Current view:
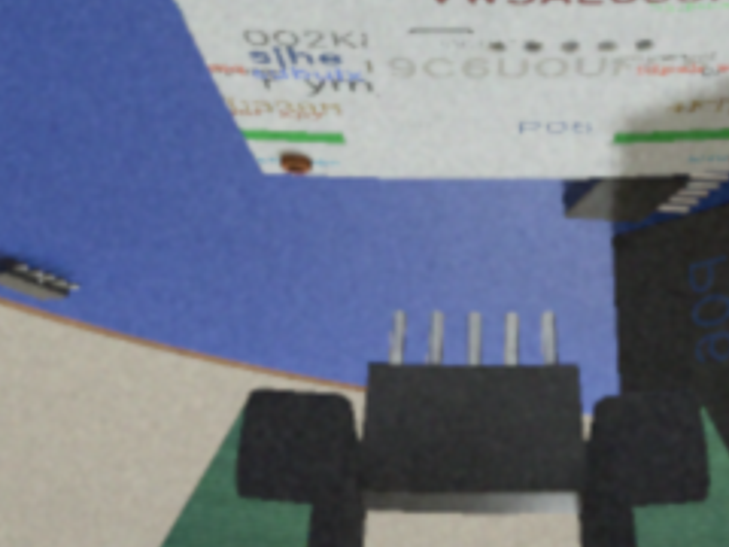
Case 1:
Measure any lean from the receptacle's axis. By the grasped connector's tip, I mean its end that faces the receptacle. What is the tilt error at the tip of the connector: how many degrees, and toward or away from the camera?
24° away from the camera
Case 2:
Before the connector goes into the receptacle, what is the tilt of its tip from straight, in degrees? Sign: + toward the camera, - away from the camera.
-24°
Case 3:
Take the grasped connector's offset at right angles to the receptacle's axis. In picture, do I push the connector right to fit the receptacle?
Yes
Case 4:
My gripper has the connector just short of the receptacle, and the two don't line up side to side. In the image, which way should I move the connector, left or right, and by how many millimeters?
Right, 9.5 mm
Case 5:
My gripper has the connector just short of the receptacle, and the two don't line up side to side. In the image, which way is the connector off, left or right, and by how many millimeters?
Left, 9.5 mm
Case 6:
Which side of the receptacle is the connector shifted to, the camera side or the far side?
The far side, 12.2 mm.
